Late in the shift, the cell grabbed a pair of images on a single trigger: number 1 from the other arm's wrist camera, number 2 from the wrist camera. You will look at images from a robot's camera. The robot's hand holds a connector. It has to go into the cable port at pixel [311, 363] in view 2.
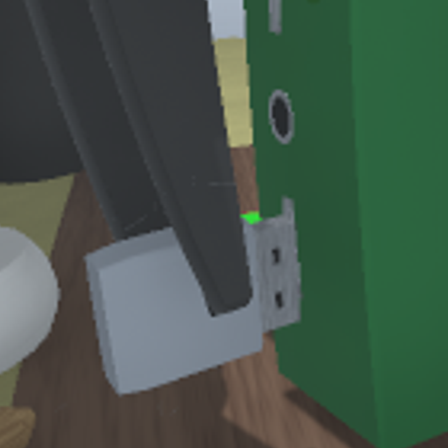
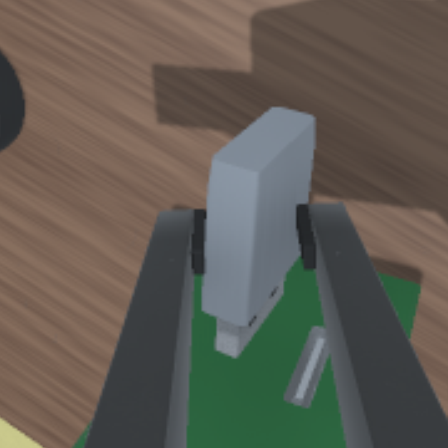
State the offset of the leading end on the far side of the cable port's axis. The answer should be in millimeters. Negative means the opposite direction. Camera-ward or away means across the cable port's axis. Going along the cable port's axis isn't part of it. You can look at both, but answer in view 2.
2.3

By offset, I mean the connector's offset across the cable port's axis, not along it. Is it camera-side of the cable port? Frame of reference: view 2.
No.

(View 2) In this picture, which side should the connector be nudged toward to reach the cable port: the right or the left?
It should be nudged toward the right.

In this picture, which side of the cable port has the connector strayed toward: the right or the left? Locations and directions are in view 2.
It has strayed toward the left.

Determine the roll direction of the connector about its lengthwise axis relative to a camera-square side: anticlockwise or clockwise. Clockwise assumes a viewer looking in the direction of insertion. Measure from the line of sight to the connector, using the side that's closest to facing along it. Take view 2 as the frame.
Clockwise

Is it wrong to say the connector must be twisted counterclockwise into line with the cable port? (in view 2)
No

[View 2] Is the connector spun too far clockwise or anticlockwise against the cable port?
clockwise

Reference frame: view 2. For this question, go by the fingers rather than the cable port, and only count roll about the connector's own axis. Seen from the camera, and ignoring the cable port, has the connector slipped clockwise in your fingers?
Yes

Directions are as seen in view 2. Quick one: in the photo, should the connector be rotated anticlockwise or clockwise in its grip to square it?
It should be rotated anticlockwise in its grip.

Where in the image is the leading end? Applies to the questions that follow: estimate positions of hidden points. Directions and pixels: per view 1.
[292, 268]

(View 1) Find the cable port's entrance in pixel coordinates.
[292, 247]

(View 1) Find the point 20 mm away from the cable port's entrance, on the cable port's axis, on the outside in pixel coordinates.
[210, 270]

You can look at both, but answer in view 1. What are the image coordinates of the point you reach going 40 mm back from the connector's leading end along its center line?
[115, 322]

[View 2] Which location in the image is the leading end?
[250, 320]

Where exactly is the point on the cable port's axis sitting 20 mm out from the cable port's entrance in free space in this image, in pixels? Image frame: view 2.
[322, 285]

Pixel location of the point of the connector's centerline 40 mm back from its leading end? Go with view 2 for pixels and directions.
[266, 149]

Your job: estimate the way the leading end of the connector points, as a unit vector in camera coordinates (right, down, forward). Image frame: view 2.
[-0.05, 0.92, 0.39]

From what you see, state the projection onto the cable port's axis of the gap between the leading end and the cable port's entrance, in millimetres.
6.5 mm

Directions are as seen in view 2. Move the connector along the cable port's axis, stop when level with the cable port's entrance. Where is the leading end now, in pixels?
[248, 345]

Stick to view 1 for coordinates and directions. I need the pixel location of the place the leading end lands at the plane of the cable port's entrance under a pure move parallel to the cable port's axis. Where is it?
[319, 260]

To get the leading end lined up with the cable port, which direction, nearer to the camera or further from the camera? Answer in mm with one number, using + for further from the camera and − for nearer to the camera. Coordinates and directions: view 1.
12.9

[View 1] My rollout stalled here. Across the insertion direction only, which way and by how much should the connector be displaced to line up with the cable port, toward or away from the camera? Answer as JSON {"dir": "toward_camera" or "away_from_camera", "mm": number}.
{"dir": "away_from_camera", "mm": 12.9}
